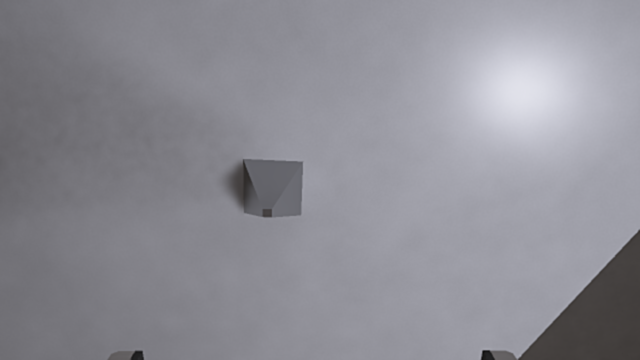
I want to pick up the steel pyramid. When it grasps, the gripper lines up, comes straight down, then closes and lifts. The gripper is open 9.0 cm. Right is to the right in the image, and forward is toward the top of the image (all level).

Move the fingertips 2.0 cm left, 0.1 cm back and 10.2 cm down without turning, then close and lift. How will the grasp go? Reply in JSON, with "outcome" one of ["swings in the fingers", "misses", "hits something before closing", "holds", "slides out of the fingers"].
{"outcome": "holds"}

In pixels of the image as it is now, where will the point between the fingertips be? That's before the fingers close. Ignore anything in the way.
[271, 203]
